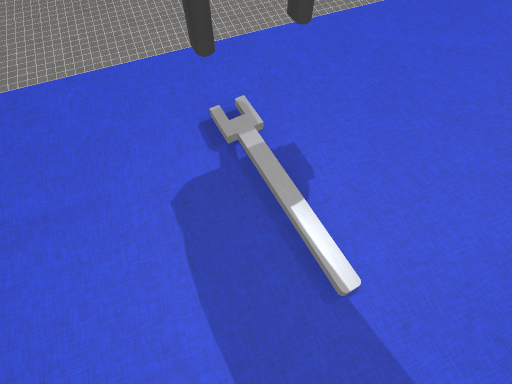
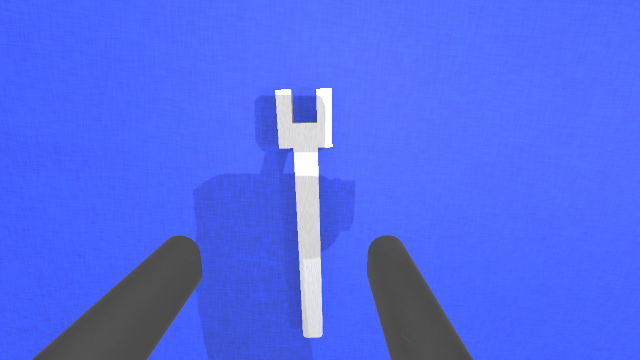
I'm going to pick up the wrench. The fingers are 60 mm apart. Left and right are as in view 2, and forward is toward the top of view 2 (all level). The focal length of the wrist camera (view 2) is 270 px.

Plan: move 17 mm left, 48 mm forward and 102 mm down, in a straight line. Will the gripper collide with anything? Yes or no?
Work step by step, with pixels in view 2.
Path of the gripper's tip: [284, 259] to [275, 114]
Height above the table: 137 mm to 35 mm
Nothing is in the way.
Answer: No

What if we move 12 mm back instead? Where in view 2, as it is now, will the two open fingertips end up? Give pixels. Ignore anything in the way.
[206, 287] and [365, 287]

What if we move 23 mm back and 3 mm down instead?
[212, 305] and [362, 304]

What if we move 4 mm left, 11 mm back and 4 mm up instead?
[191, 294] and [356, 294]

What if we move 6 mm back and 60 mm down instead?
[246, 212] and [348, 212]
